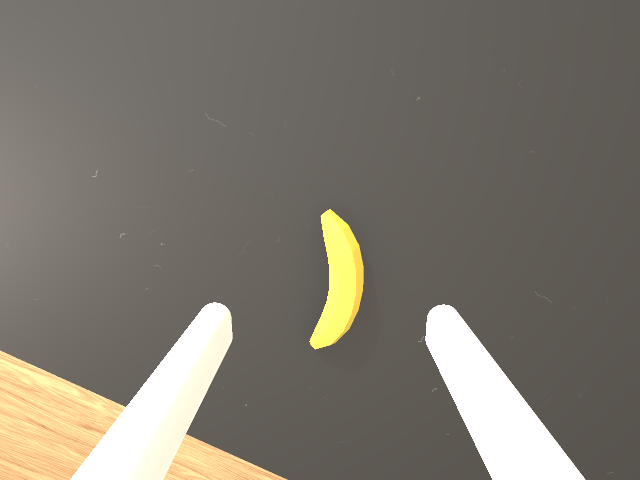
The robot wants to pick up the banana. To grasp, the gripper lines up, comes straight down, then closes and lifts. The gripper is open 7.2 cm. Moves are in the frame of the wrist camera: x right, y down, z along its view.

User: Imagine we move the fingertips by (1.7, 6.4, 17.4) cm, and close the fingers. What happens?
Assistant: A finger catches its edge, and pushes it aside.

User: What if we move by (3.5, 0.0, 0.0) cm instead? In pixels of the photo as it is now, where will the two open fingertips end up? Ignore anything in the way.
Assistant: (324, 325) and (519, 327)
